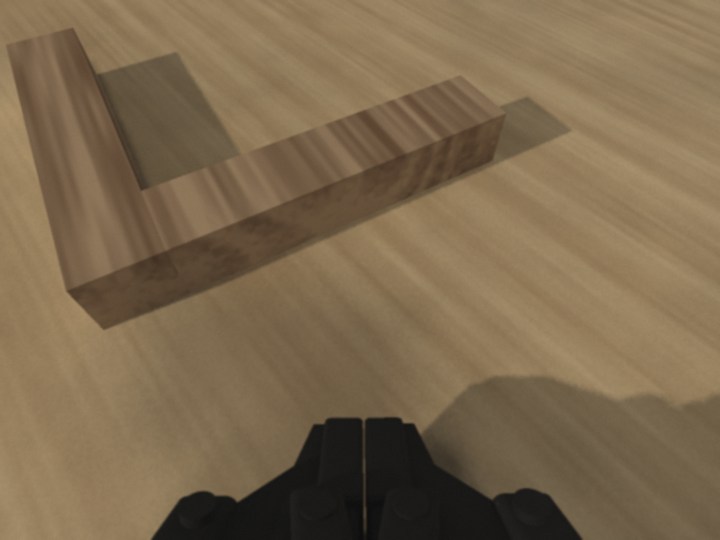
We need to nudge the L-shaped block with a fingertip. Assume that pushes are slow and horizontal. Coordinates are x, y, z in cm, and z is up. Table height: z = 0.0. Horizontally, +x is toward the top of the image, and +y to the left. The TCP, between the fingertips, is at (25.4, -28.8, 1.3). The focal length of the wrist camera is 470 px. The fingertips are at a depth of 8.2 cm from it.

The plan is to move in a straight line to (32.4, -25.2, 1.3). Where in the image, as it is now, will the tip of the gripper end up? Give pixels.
(224, 182)

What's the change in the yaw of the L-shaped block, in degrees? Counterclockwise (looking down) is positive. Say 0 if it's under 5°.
0

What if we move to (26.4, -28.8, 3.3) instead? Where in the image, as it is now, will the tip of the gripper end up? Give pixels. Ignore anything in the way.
(363, 369)
